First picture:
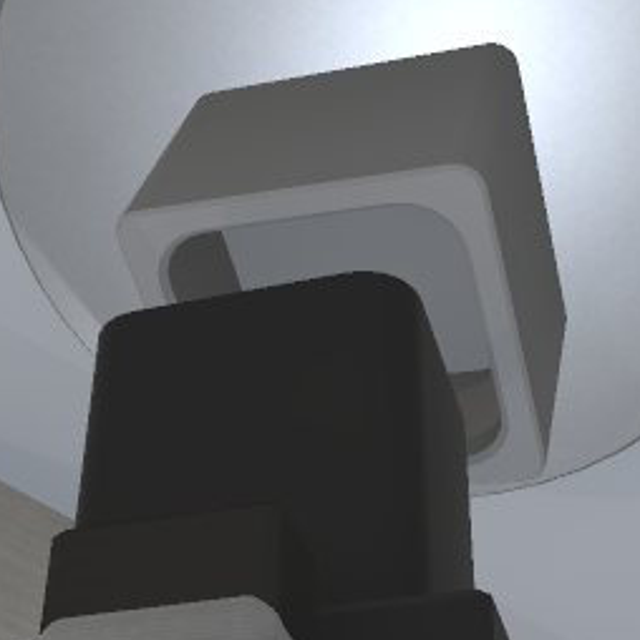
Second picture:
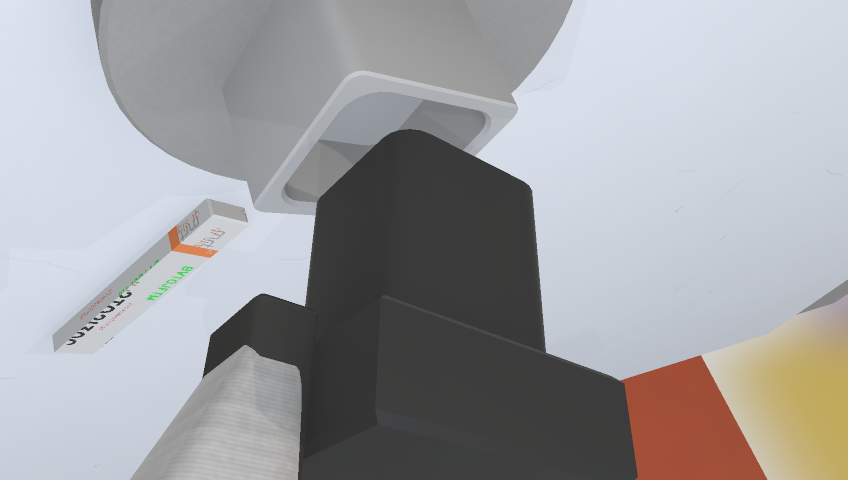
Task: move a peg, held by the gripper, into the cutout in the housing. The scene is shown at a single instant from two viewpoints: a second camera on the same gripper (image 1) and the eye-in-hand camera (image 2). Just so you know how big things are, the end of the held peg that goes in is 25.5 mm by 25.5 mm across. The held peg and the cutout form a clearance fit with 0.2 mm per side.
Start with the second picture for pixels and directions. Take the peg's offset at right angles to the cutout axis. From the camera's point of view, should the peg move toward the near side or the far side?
Toward the near side.
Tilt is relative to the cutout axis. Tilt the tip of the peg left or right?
Left
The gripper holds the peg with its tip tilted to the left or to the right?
The tip is tilted to the right.
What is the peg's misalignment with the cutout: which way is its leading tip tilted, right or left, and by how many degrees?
Right, 18 degrees
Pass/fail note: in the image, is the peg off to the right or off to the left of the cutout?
Off to the right
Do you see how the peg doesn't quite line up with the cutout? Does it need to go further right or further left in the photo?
It needs to go further left.
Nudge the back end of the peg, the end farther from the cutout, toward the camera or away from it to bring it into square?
Away from it
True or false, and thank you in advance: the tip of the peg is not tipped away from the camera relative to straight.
False
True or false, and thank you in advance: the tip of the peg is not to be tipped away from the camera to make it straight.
True
